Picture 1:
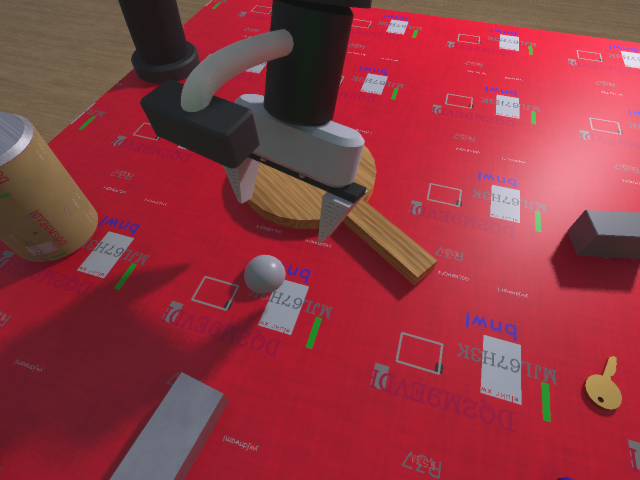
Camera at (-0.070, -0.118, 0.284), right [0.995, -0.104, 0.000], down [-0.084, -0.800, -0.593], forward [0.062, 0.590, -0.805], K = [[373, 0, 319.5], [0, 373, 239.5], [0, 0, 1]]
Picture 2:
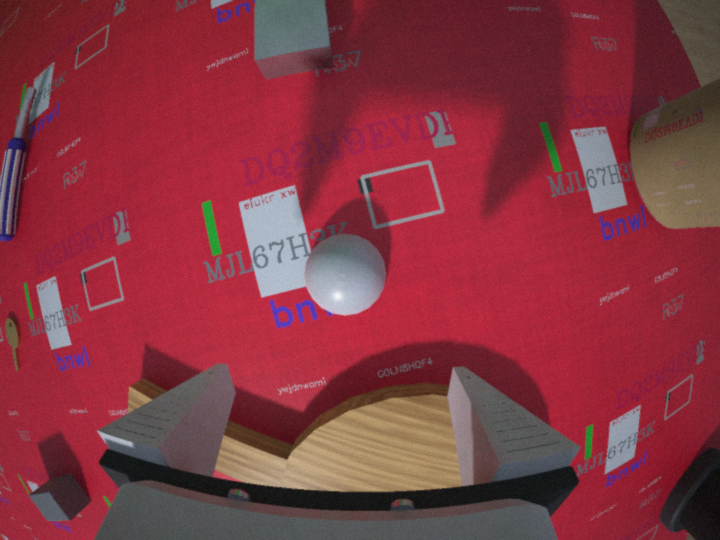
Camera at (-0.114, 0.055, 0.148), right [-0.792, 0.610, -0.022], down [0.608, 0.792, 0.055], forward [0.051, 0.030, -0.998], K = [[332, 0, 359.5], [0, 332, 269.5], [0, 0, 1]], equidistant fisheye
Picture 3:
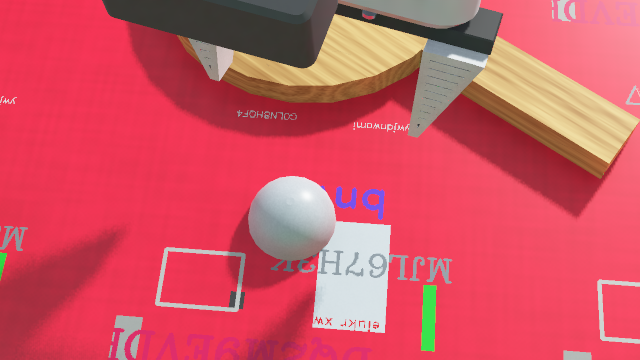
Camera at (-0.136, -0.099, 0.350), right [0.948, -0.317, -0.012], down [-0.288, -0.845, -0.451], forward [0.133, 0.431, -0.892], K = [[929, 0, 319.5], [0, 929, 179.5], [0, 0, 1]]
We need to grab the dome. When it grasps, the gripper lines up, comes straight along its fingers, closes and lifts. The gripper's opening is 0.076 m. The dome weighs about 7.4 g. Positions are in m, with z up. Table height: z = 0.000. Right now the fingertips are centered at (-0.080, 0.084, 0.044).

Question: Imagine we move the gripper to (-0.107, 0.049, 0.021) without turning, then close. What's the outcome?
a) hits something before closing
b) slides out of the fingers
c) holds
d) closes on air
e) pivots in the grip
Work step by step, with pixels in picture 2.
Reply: Open fingertips: (248, 253) and (441, 252)
Their height above the table: 0.021 m
Way in: clear.
Between the pads: nothing. They close 0.001 m short of it.
Answer: d

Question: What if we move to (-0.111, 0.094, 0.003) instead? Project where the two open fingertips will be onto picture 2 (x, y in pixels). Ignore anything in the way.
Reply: (328, 326) and (493, 322)

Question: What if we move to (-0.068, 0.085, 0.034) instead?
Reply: (223, 387) and (419, 394)
